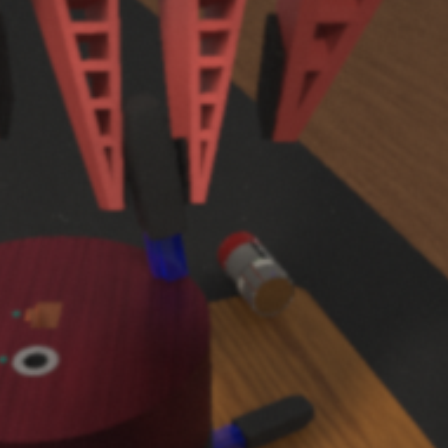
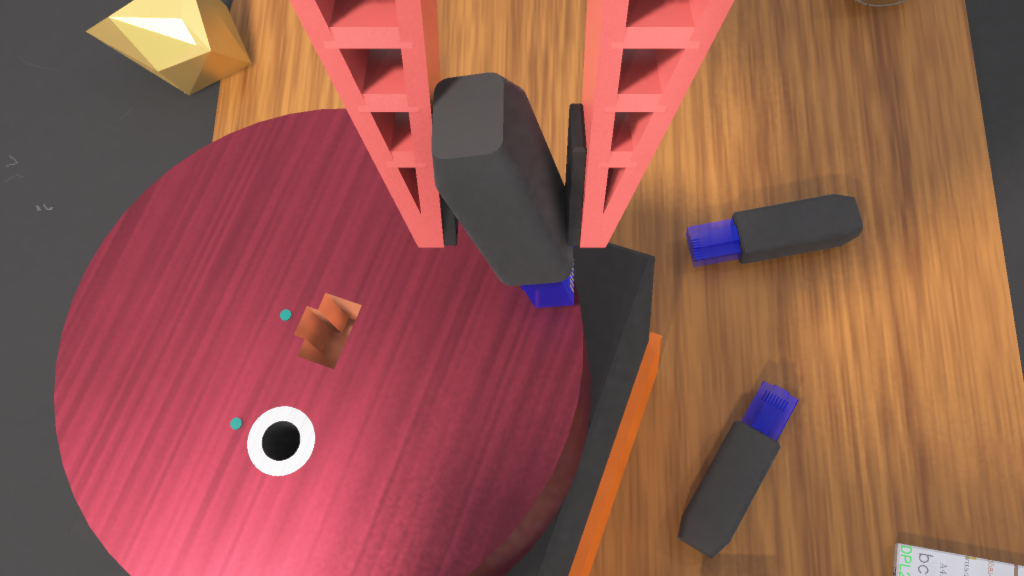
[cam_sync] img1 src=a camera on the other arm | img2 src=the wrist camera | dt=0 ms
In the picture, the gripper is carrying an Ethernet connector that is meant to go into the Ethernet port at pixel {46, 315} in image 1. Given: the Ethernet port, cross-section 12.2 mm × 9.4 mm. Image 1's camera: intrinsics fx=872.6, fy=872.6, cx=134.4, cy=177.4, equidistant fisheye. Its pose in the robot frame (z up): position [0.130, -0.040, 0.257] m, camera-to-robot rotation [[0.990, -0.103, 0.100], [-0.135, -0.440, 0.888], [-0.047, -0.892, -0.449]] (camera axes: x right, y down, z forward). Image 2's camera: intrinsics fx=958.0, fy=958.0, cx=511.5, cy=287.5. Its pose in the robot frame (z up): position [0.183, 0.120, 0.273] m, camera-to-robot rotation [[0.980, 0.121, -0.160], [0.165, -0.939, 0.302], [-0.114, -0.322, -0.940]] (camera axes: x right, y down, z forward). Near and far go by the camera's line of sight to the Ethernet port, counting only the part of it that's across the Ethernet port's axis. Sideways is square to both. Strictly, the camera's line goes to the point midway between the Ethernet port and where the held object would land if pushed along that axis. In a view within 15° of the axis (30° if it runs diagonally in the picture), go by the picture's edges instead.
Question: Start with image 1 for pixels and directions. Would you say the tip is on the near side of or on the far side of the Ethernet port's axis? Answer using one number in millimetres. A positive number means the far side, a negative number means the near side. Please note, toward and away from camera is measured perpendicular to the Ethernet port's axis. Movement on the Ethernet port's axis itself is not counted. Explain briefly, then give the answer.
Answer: Image 1: tip at (171, 269), Ethernet port at (46, 315)
Image 2: tip at (554, 275), Ethernet port at (329, 330)
Let g be the gap along the axis, d the offset away from image 1's camera, and s the offset to the right in image 1
s ≈ 36.3 mm
In image 1 it looks 8.7 mm out along the axis: 0.82 g + 0.57 d - 0.05 s = 8.7
In image 2 it looks -33.0 mm across the axis (down is positive): -0.87 d - 0.5 s = -33.0
Solving: g = 1.0 mm, d = 17.1 mm
=> 17.1
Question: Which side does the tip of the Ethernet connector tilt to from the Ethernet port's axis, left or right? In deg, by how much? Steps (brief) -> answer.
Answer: Tip at (171, 269)
50 mm back along its center line: (141, 113)
If it were straight, that would be at (166, 111)
The difference has a component of 24.7 px left
At about 3.74 px/mm, that's 24.7 / 3.74 = 6.6 mm
Its tail end leans asin(6.6 / 50) = 8° that way, so its tip points right
=> Right, 8°
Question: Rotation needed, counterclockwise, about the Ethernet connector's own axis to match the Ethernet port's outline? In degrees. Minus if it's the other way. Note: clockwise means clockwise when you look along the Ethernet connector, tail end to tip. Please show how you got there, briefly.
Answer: Across its tip, its midline runs from (157, 273) to (185, 264)
Matched to the Ethernet port, that would run from (156, 271) to (186, 267)
So it's rolled about 21° counterclockwise
=> -21
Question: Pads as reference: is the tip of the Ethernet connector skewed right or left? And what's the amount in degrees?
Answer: Right, 14°
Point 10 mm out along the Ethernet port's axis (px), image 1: (43, 285)
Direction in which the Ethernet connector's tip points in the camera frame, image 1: [0.18, 0.88, 0.44]
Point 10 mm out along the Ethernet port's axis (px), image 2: (311, 313)
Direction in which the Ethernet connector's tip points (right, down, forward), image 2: [0.24, 0.35, 0.91]
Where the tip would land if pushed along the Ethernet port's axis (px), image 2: (555, 277)
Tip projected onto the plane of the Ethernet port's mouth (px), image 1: (171, 271)
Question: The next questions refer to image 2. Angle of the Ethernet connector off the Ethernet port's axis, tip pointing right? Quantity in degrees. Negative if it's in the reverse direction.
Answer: 5
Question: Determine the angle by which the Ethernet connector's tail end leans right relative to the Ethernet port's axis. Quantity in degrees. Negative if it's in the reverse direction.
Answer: -5
